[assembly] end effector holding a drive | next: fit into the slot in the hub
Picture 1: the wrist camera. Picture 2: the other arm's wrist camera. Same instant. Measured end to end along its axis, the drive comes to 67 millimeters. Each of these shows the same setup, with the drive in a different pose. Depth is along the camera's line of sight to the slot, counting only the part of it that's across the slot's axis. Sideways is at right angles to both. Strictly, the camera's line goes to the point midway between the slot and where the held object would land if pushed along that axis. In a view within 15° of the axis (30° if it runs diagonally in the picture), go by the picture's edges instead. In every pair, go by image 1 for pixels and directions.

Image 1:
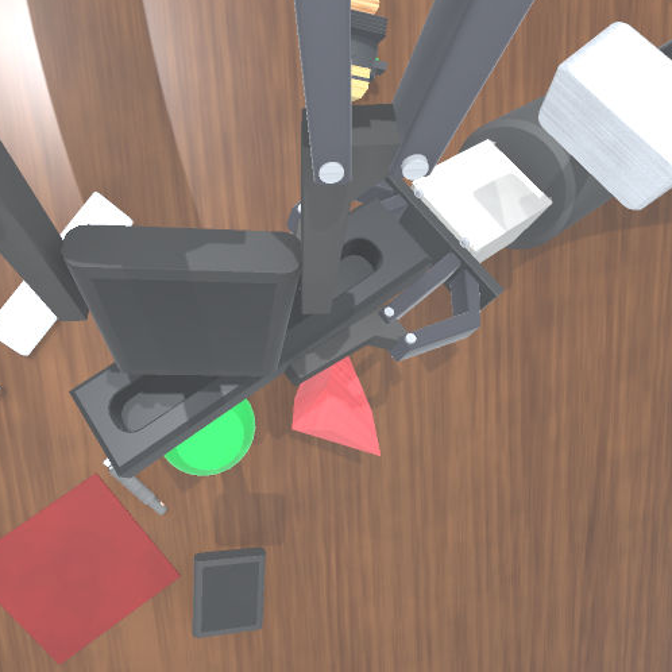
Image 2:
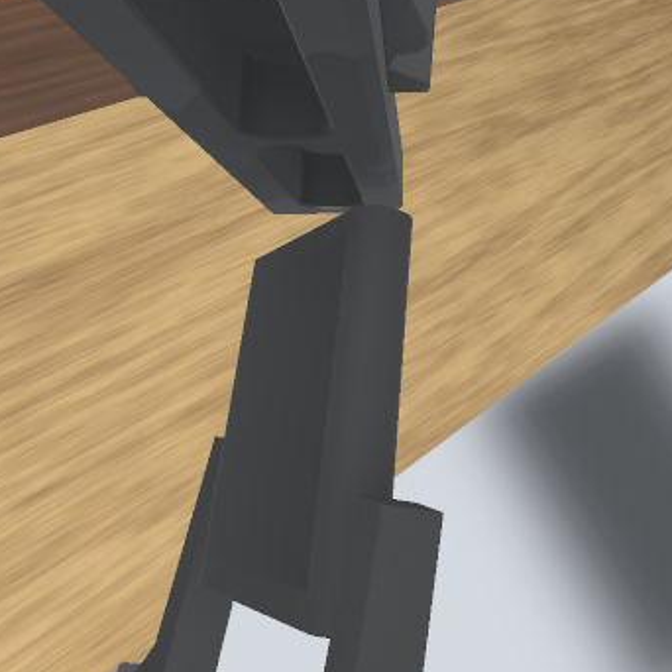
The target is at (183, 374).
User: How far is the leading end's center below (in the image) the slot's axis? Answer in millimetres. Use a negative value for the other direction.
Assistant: -2
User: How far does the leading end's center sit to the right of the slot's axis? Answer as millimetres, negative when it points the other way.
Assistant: 8
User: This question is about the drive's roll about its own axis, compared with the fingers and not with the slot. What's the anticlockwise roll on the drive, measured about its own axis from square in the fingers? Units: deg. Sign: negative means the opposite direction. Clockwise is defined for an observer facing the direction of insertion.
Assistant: 0.7
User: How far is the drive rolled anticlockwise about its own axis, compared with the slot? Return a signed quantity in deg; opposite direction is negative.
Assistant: -34.5
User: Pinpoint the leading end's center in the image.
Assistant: (198, 359)
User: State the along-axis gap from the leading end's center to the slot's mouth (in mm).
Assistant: 16

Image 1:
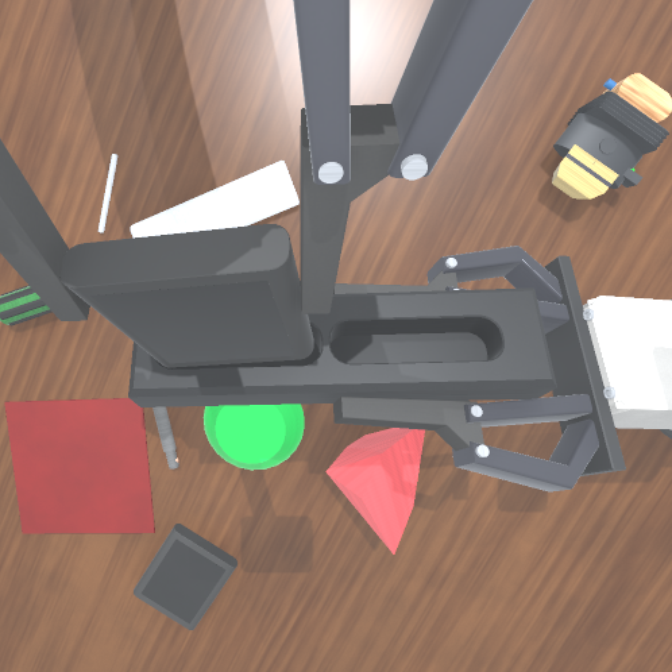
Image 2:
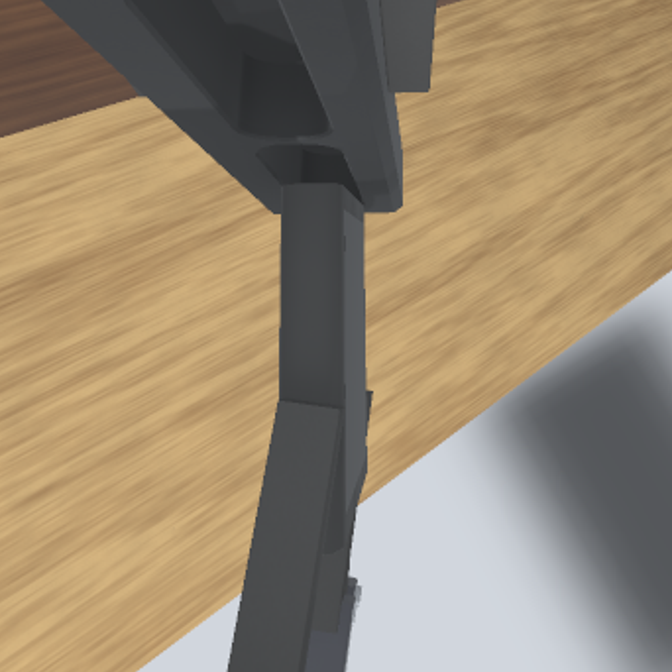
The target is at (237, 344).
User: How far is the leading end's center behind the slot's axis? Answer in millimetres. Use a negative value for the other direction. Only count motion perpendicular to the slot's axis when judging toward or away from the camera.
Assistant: -2
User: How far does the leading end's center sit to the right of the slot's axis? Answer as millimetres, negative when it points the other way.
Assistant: -1
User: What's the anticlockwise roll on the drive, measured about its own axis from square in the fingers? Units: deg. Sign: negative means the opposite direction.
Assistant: 0.0
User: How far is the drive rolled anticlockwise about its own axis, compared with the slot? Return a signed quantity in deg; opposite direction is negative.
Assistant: 0.0
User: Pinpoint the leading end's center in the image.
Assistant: (234, 347)
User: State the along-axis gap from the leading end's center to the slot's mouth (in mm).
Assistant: 3

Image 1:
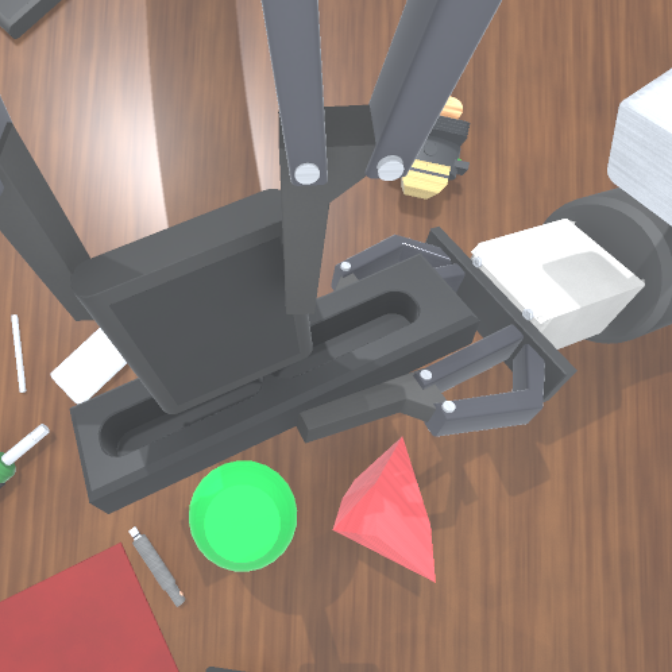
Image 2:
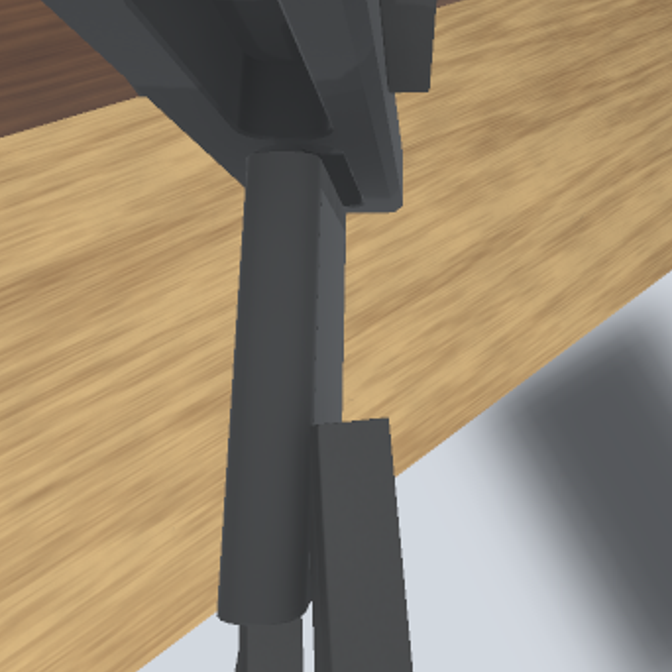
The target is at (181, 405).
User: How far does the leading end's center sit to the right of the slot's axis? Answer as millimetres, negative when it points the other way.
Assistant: 23
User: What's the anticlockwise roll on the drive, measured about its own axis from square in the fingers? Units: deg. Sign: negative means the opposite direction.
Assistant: 22.4
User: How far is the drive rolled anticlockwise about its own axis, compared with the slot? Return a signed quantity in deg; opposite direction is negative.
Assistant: -1.2
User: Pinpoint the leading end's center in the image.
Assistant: (236, 371)
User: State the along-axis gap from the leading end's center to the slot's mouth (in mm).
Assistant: 7

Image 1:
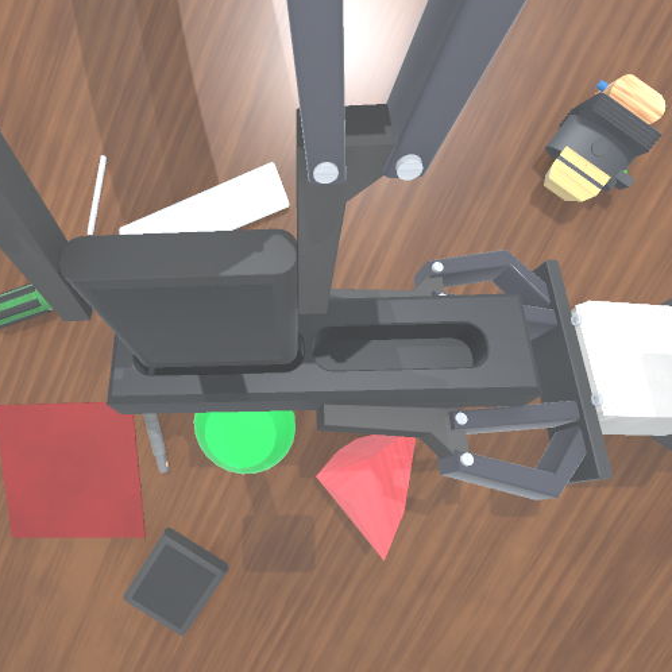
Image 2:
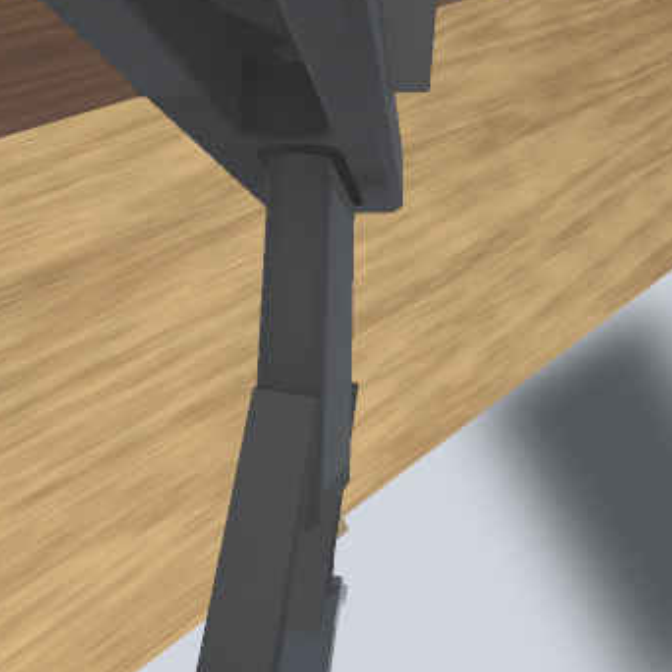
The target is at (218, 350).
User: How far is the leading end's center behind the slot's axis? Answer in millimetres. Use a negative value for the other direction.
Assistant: 0
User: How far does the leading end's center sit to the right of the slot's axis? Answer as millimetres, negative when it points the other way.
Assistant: 0
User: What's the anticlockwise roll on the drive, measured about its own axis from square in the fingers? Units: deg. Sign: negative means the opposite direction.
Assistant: 0.0
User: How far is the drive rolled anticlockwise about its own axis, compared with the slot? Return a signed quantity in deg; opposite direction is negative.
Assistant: 0.0
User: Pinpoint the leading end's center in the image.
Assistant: (218, 349)
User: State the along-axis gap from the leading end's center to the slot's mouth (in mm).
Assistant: 1

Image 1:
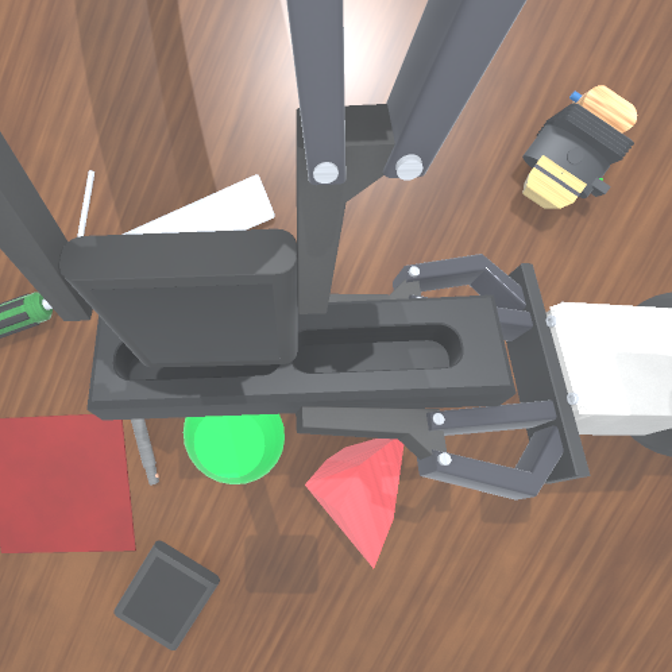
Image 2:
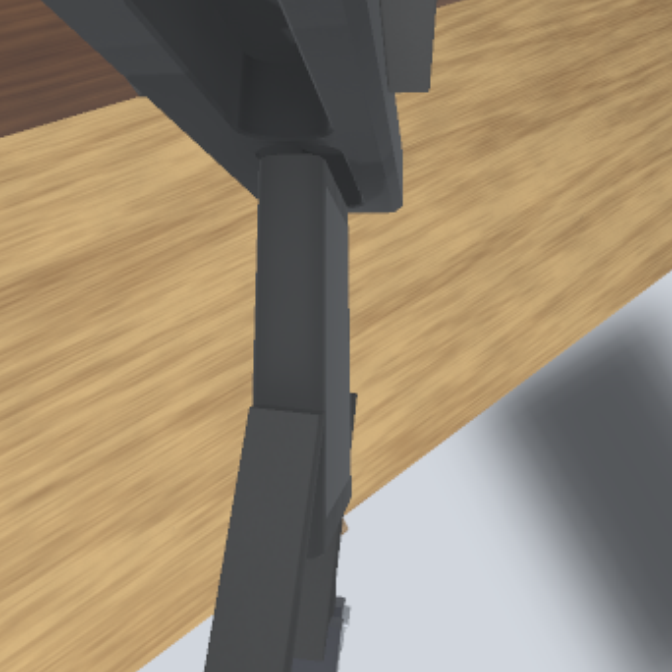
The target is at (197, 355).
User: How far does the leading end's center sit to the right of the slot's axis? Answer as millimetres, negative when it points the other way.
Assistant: 8
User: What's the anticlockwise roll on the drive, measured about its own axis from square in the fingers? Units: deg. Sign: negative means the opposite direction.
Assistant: 0.0
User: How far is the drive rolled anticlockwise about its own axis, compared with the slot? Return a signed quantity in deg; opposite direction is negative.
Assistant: -0.9
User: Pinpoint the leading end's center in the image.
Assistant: (218, 349)
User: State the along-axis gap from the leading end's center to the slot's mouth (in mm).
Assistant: 3
